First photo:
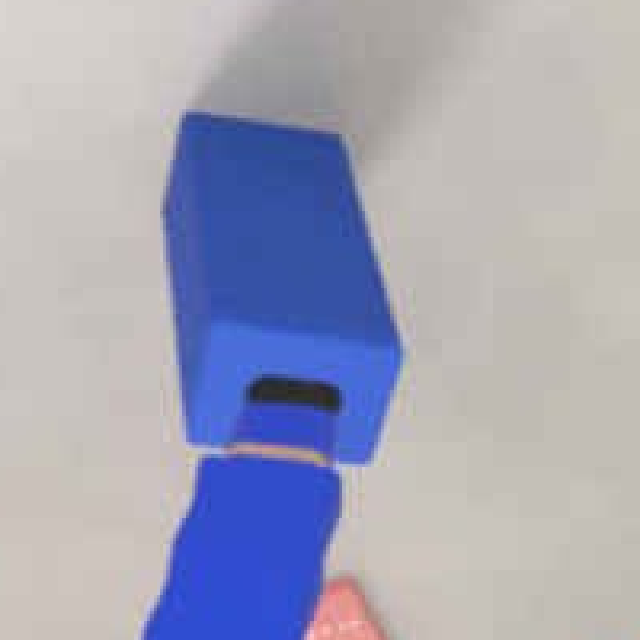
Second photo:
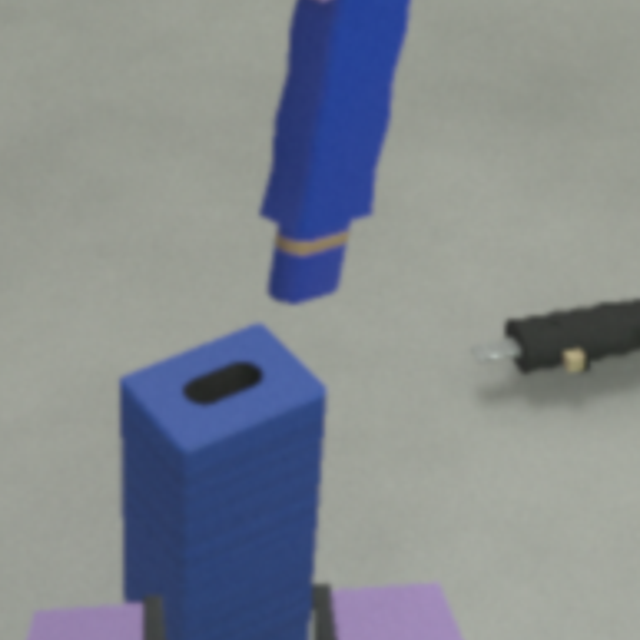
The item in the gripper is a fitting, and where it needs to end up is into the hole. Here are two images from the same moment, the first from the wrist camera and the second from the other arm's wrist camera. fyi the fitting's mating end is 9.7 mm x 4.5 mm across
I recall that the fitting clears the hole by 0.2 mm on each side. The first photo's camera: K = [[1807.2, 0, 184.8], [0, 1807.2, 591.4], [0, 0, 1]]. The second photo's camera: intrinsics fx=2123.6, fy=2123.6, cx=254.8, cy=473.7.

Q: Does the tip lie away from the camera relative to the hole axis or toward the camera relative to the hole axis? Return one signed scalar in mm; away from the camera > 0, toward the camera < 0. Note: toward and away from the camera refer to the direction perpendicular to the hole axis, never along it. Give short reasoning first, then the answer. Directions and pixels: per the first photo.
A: The first photo: tip at (288, 423), hole at (294, 398)
The second photo: tip at (302, 291), hole at (223, 383)
Let g be the gap along the axis, d the offset away from the first photo's camera, and s the offset to the right in the first photo
s ≈ -0.9 mm
In the first photo it looks 2.1 mm out along the axis: 0.56 g + 0.83 d = 2.1
In the second photo it looks 8.2 mm across the axis (right is positive): -0.82 d - 0.57 s = 8.2
Solving: g = 17.6 mm, d = -9.4 mm
Final answer: -9.4

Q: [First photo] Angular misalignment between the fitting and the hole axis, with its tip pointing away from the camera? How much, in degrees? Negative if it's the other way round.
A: -3

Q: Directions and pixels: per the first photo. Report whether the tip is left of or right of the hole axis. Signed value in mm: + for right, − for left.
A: -0.9

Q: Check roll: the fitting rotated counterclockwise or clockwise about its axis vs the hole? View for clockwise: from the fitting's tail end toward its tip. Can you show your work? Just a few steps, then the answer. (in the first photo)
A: Across its tip, its midline runs from (239, 418) to (338, 428)
Matched to the hole, that would run from (240, 409) to (337, 437)
So it's rolled about 14° counterclockwise
Final answer: Counterclockwise

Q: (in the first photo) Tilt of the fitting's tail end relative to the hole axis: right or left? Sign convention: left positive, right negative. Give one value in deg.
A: 17

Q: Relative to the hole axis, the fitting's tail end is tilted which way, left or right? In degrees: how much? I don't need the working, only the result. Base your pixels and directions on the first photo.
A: Left, 17 degrees
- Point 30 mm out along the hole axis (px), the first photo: (329, 585)
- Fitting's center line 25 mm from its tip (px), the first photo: (232, 620)
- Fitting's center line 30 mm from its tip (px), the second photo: (350, 19)
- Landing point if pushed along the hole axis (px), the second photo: (295, 412)
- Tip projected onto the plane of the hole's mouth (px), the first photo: (269, 322)
